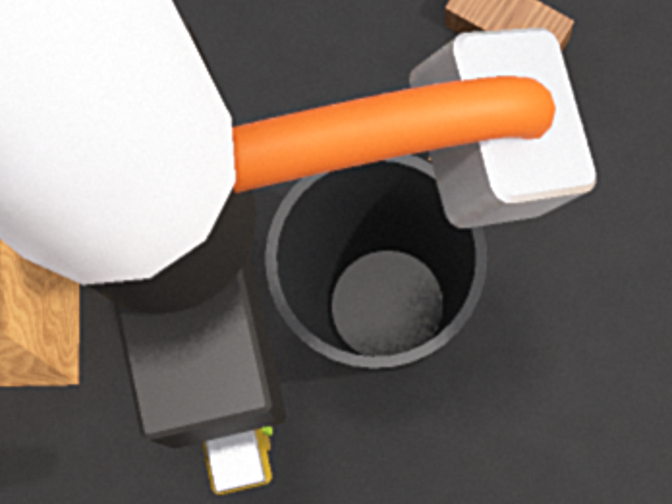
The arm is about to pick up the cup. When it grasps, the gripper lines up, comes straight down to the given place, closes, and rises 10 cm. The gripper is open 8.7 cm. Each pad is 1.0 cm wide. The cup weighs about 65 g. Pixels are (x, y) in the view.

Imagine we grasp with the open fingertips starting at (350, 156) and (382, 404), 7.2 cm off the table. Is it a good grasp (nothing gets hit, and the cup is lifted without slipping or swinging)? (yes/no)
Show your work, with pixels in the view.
Way in: clear.
The fingers overlap it by 3.1 cm from their tips.
Width at the pads: 6.7 cm
Once gripped, the pads press on it about 5° from head-on.
Weight: about 65 g
Center of mass: (382, 285), 0.5 cm horizontally from the middle of where it's gripped
The pads can hold that.
Answer: yes
